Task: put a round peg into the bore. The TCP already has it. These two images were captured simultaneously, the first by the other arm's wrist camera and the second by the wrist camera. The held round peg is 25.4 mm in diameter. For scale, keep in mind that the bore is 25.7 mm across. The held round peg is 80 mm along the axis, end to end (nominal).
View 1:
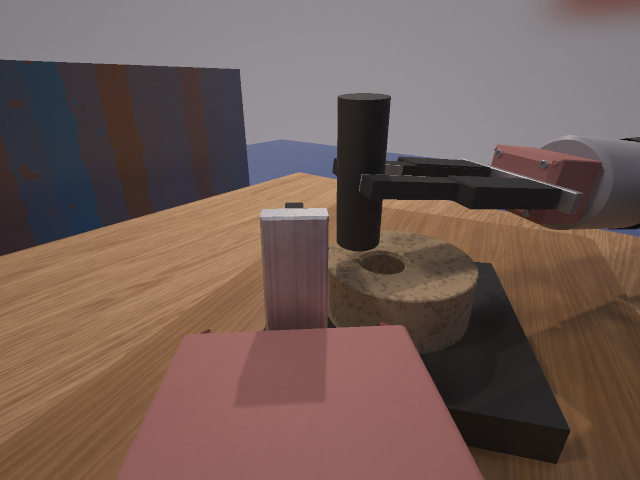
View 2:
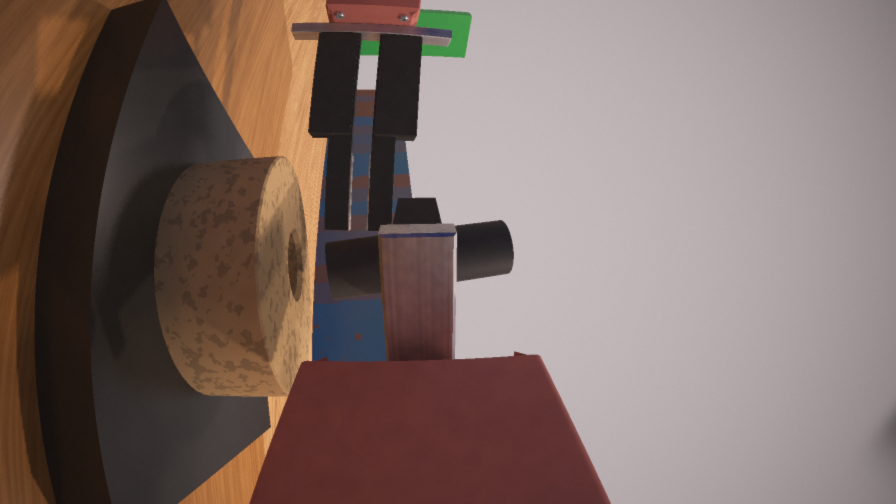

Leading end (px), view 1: (357, 240)
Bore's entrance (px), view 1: (383, 261)
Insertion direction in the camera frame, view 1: [0.00, 0.92, 0.40]
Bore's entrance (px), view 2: (295, 264)
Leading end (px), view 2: (330, 271)
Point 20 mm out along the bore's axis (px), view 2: (344, 262)
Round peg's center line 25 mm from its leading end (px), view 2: (386, 263)
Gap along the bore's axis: 12.3 mm
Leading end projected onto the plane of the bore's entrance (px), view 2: (302, 272)
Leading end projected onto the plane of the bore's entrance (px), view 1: (356, 258)

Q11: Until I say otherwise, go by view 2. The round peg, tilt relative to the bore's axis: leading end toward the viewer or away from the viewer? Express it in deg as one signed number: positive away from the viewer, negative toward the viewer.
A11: 0

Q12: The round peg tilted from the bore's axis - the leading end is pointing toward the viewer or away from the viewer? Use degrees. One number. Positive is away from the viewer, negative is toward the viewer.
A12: 0

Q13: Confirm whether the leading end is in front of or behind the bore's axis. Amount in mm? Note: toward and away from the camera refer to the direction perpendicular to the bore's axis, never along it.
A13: 15.3 mm behind

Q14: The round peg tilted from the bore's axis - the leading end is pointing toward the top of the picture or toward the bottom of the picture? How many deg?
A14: 5° down

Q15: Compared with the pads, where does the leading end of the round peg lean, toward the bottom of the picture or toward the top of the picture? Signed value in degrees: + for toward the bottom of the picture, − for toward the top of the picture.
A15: 4

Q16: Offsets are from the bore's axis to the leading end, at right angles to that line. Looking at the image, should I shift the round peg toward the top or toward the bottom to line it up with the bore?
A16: Shift it toward the top of the image.

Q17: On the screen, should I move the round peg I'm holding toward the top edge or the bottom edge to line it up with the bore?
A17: top
